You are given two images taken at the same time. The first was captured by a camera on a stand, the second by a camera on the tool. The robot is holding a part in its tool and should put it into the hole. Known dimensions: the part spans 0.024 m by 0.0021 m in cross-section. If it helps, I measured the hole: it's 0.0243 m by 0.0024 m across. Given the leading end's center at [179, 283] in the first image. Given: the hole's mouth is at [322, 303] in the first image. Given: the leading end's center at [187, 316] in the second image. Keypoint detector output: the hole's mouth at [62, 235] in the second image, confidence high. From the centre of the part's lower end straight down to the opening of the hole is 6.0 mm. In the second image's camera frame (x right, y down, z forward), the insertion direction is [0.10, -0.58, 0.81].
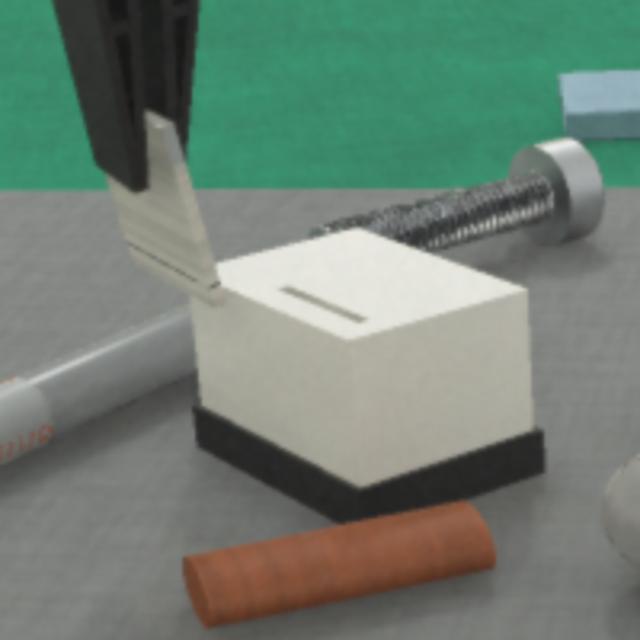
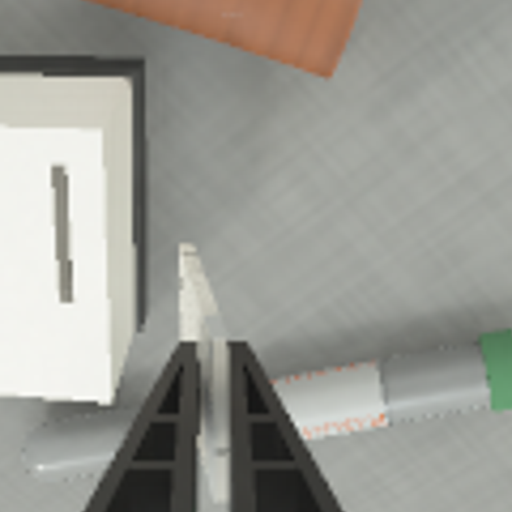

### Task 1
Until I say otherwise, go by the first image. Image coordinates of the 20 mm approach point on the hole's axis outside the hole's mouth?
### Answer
[312, 183]
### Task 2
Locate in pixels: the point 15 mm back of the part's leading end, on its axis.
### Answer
[153, 201]
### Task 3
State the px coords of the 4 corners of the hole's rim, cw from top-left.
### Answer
[275, 288], [288, 285], [370, 319], [357, 323]
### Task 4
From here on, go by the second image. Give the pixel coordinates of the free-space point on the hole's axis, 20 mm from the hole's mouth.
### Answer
[30, 301]
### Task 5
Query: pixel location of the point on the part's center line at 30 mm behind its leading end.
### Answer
[218, 416]
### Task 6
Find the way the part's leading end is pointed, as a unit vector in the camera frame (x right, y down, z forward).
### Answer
[-0.16, -0.48, 0.86]
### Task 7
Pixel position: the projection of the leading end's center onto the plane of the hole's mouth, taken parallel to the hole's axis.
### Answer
[191, 296]
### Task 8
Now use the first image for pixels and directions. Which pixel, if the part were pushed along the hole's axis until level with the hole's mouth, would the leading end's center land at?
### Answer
[183, 319]
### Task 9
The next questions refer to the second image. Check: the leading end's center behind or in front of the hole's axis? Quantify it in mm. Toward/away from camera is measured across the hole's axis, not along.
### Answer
behind, 3 mm
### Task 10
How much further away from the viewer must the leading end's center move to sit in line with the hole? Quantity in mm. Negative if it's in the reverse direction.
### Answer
-3
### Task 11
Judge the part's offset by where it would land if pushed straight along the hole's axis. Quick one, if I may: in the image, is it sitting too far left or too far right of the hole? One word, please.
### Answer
right
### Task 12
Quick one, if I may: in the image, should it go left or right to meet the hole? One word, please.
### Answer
left
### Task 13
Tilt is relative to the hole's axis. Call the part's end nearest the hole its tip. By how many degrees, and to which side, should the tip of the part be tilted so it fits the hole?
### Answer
11° to the right
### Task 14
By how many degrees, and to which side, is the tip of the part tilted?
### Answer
11° to the left
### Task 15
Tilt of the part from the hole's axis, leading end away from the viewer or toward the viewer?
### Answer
away
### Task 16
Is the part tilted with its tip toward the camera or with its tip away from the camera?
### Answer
It's tilted 11° with its tip away from the camera.
